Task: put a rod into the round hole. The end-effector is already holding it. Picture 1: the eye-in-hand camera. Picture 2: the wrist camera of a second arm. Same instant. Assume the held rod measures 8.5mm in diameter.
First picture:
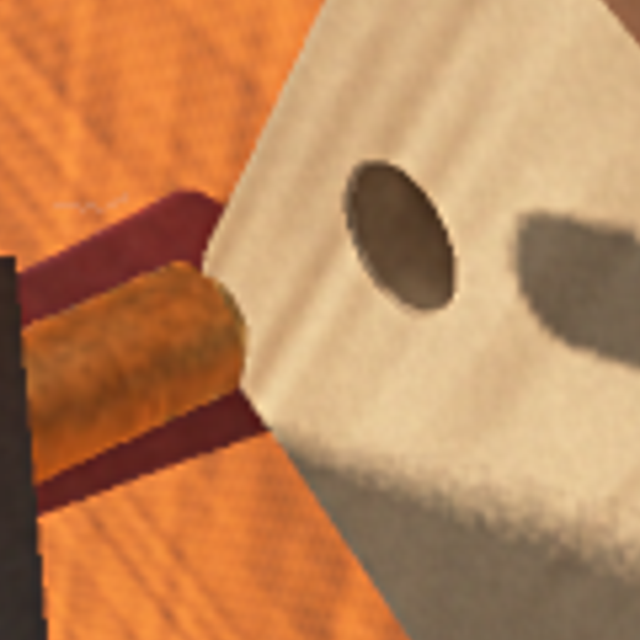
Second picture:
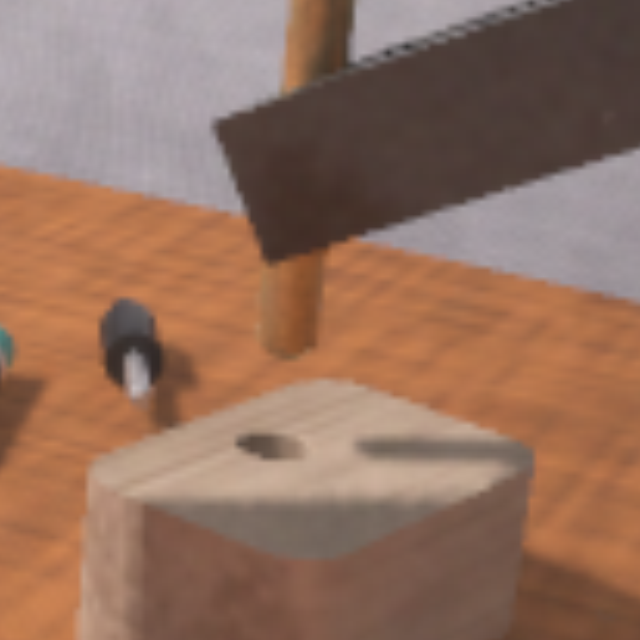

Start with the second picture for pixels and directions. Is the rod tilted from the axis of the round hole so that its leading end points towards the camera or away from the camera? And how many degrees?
away, 1°
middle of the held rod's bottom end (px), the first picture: (221, 317)
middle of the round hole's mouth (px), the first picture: (399, 239)
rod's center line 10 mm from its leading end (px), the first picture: (83, 380)
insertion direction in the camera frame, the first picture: [0.88, -0.33, 0.34]
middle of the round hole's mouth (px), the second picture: (275, 445)
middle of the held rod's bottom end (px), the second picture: (285, 352)
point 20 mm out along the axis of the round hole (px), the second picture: (289, 306)
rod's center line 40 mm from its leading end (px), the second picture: (316, 62)
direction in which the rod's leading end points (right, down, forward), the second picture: [-0.10, 0.92, 0.39]
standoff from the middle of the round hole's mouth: 14 mm
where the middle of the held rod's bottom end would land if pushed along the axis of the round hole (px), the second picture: (275, 445)
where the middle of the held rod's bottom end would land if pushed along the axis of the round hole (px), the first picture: (399, 239)
